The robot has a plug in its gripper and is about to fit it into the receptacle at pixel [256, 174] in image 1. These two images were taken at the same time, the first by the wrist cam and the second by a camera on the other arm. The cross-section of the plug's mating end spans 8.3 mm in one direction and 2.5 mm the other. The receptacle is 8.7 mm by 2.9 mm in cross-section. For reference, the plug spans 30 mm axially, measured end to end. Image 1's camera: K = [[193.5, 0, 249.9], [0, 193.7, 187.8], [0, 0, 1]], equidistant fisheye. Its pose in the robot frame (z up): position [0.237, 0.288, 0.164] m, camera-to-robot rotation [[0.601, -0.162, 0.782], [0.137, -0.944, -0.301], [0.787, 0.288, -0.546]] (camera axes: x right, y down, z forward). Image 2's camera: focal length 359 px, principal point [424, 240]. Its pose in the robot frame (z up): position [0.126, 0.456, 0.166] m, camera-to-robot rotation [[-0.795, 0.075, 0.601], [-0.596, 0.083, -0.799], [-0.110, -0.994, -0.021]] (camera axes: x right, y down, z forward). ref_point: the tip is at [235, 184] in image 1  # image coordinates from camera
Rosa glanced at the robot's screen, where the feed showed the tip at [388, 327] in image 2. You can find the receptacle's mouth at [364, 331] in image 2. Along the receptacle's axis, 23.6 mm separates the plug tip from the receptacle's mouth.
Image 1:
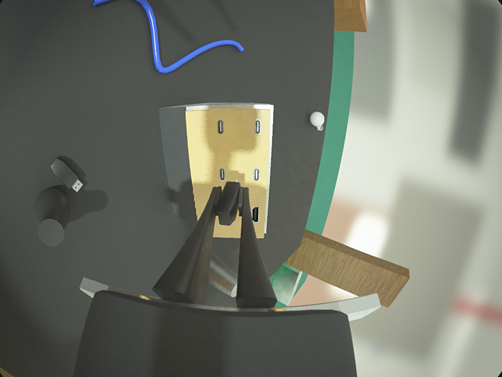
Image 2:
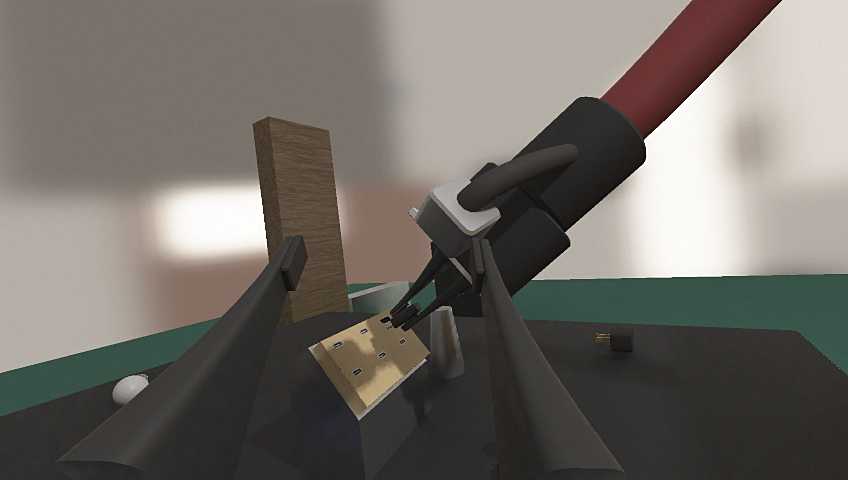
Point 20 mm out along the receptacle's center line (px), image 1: [257, 187]
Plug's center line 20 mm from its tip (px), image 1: [228, 205]
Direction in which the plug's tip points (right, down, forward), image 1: [0.12, -0.54, 0.84]
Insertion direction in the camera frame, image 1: [0.00, -0.45, 0.89]
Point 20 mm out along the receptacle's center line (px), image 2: [378, 316]
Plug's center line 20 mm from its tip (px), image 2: [407, 313]
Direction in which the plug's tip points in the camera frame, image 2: [-0.75, 0.60, 0.28]
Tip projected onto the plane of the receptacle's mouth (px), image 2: [370, 345]
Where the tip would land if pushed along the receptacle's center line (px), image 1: [238, 169]
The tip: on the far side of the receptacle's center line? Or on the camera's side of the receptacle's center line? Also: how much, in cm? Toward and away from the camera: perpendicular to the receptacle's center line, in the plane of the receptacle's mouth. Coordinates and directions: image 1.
0.34 cm to the camera's side
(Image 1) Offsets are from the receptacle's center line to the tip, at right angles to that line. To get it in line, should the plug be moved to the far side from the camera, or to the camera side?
To the far side from the camera, 3.4 mm.
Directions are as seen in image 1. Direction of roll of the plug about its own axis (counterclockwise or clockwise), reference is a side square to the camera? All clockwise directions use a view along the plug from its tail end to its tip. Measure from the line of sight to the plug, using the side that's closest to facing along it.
Counterclockwise
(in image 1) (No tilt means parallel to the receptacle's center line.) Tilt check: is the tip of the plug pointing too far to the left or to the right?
right
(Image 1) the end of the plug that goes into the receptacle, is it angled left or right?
right
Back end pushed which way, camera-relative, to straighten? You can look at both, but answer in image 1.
Toward the camera.
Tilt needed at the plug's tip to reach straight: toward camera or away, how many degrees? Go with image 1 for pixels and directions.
Away, 6.0°
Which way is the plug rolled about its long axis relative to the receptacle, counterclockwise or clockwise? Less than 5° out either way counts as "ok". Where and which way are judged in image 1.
ok
